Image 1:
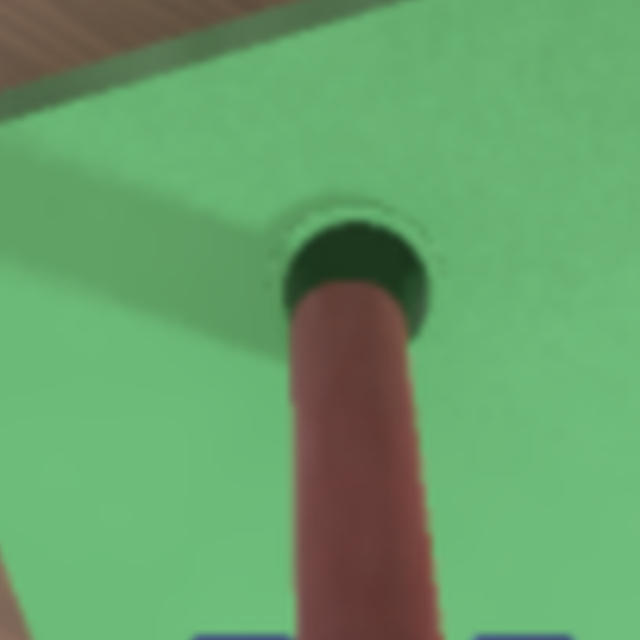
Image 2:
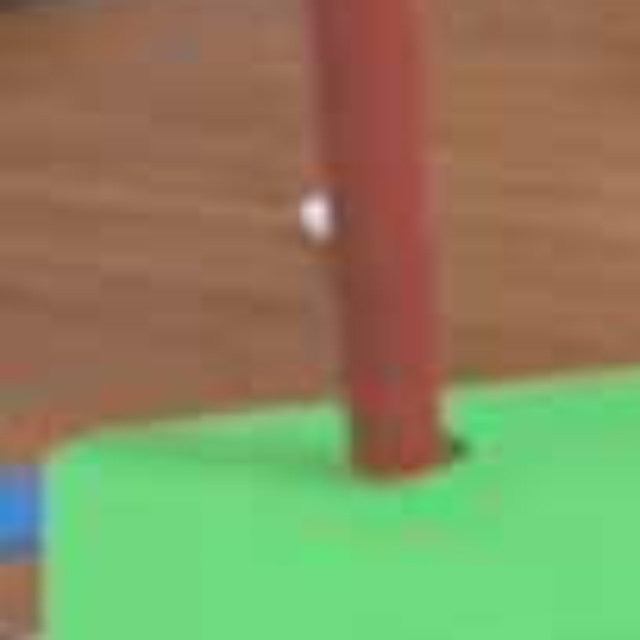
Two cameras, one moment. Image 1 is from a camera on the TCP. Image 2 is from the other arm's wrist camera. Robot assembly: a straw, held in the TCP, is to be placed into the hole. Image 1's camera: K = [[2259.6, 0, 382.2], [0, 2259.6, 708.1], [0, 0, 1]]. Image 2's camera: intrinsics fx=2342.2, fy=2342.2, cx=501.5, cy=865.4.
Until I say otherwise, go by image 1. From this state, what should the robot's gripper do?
Swing the straw's back end 2° left and 10° toward the top of the picture, pivoting on its leading end. Shift the straw 3.6 mm toward the top of the picture. Then guide it straight in.
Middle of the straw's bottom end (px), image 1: (347, 336)
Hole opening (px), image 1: (356, 294)
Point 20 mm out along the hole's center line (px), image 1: (354, 348)
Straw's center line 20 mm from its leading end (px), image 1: (354, 434)
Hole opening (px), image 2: (409, 452)
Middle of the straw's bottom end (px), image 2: (396, 454)
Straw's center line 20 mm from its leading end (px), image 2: (382, 284)
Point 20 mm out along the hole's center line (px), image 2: (393, 272)
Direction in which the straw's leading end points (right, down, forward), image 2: [0.04, 0.76, 0.65]
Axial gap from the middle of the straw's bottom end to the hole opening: 1.1 mm
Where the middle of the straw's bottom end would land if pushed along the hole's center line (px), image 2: (397, 464)
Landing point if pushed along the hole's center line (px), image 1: (348, 333)
